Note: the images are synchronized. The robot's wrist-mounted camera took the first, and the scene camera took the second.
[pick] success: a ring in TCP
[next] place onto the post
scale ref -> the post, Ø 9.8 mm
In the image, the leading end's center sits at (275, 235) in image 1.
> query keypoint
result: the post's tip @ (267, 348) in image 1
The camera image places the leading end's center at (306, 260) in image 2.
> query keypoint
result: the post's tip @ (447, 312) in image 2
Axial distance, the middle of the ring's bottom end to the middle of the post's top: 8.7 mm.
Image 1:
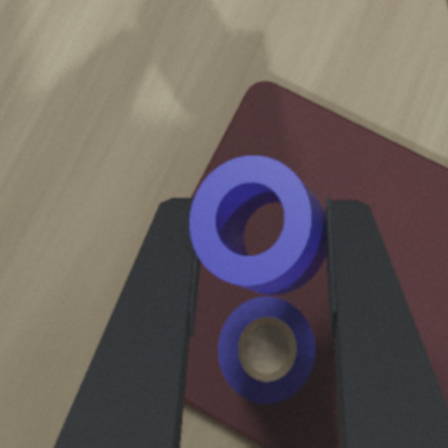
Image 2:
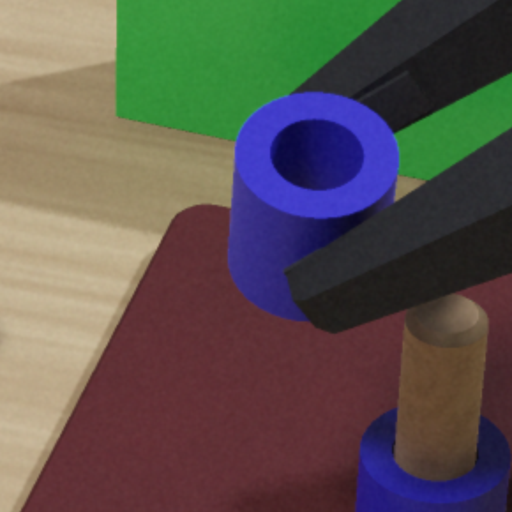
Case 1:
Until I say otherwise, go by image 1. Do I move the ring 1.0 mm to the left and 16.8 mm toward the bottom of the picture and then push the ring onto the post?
Not yet. Swing the ring's rear end 12° to the right, pivoting on its leading end. Then make that move, and slide it straight on.
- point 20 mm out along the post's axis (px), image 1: (268, 348)
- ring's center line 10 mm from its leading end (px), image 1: (262, 227)
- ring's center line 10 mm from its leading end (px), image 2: (312, 205)
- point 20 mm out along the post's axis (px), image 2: (459, 176)
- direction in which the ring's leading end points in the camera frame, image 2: [-0.01, 0.59, 0.81]
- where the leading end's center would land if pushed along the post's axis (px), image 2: (303, 319)
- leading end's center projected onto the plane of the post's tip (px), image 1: (274, 241)
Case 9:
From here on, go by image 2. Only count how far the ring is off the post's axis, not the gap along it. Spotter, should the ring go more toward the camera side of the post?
No
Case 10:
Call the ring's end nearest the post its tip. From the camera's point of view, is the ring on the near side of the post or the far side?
The near side.
